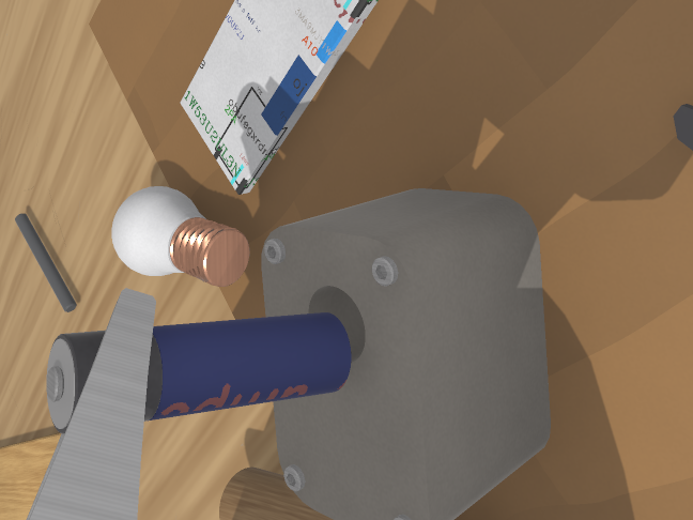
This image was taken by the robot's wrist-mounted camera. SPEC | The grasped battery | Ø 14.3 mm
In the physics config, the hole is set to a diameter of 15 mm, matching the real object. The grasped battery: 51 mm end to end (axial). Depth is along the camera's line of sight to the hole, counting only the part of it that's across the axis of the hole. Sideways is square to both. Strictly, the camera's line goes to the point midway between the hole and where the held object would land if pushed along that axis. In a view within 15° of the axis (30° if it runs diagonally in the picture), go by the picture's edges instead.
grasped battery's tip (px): x=329, y=351
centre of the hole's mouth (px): x=335, y=324
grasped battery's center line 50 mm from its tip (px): x=59, y=383
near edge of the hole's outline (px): x=360, y=313
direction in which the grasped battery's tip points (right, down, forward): [0.82, 0.08, 0.57]
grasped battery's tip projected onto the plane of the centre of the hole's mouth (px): x=342, y=345
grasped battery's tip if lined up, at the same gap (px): x=322, y=330

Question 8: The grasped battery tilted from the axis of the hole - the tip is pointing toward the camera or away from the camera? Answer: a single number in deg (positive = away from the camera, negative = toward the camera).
-3.8

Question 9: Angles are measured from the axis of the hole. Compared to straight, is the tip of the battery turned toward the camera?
Yes
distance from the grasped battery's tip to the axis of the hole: 4.0 mm
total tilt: 14.4 degrees
